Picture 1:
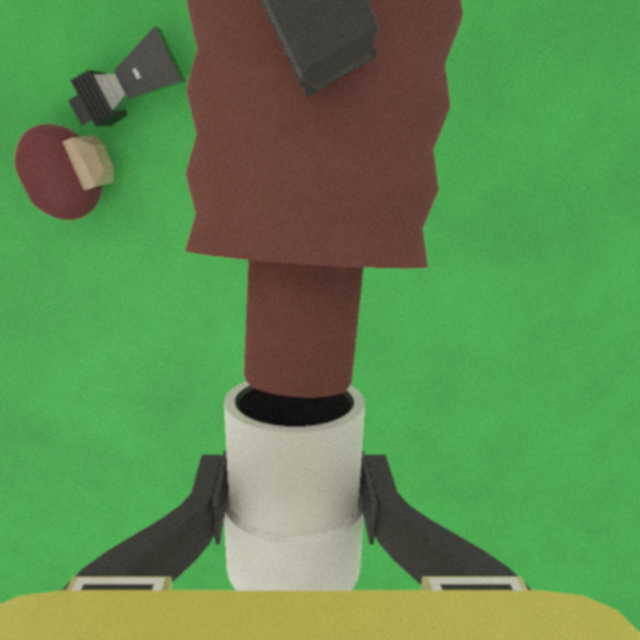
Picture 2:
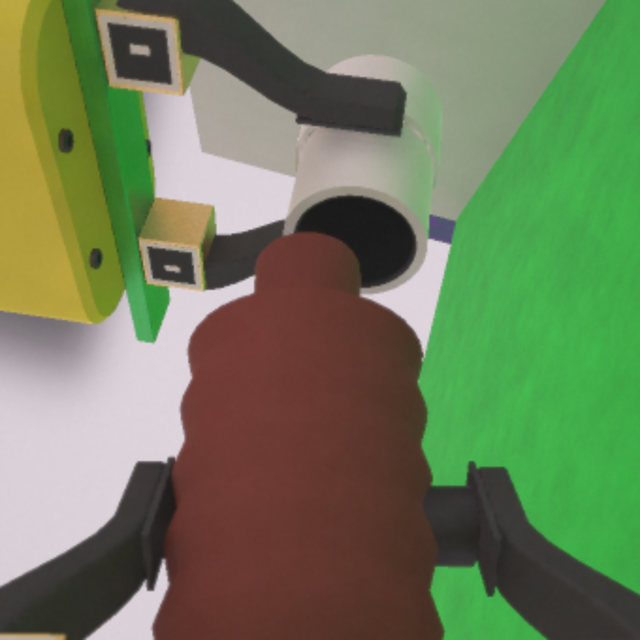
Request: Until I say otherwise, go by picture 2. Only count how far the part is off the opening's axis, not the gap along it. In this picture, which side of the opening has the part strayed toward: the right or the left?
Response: It has strayed toward the left.
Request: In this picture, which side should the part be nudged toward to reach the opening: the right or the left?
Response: It should be nudged toward the right.
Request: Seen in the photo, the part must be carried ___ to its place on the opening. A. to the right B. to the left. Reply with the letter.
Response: A
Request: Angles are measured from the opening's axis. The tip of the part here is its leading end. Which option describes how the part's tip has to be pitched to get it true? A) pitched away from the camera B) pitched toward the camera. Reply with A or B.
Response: A
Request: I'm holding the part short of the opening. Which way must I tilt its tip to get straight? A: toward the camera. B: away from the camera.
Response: B
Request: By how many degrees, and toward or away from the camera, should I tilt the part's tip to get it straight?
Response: 3 degrees, away from the camera.
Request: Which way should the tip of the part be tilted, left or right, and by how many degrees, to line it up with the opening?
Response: Right, 7 degrees
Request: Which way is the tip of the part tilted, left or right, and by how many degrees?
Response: Left, 7 degrees
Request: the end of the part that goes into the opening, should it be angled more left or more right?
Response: right
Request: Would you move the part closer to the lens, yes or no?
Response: Yes
